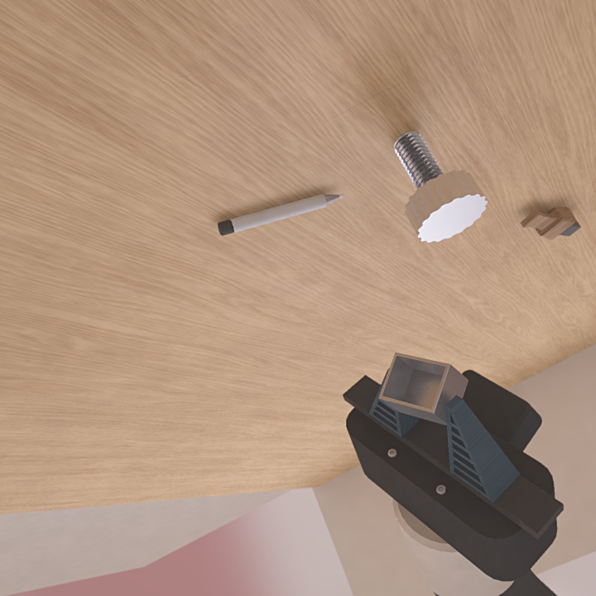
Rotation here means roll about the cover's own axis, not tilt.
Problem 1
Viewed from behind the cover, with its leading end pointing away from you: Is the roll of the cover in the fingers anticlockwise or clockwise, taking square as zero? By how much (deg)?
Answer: Clockwise, 15.7°
